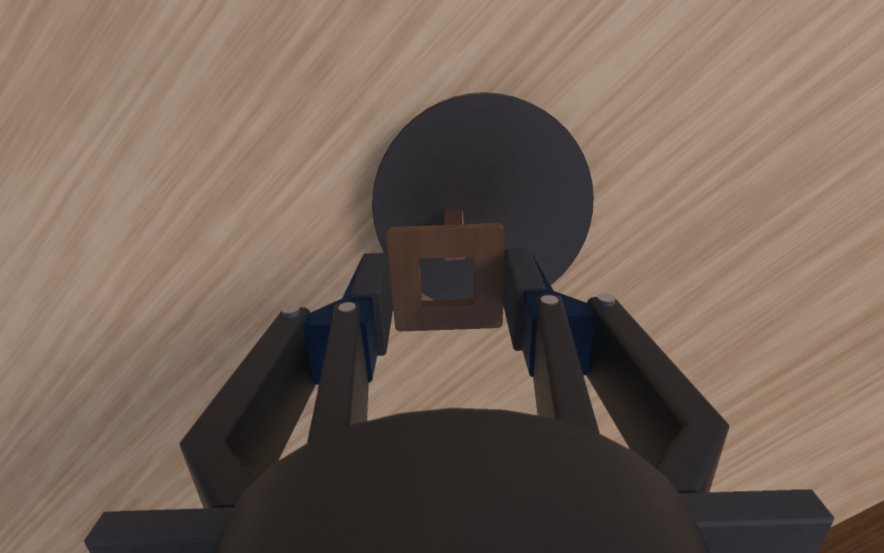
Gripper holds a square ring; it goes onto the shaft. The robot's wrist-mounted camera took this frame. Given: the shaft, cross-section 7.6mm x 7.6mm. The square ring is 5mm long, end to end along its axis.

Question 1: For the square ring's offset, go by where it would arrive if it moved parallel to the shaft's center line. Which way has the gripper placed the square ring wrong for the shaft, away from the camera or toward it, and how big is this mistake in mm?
Away from the camera, 5.6 mm.

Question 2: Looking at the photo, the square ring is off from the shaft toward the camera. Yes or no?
No

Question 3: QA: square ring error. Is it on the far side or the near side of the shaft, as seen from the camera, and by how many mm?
Far side, 5.6 mm

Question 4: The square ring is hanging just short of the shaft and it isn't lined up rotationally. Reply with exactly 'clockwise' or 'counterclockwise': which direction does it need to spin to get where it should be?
counterclockwise

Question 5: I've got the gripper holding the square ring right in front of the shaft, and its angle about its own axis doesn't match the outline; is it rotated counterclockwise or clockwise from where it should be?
It's rotated 5.6° clockwise from where it should be.

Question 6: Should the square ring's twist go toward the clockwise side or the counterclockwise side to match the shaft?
counterclockwise

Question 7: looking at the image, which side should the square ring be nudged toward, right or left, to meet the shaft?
right

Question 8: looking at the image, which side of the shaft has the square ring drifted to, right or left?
left

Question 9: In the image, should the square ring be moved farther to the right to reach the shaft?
Yes

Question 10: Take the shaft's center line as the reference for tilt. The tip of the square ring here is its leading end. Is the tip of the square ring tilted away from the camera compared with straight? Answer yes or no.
no
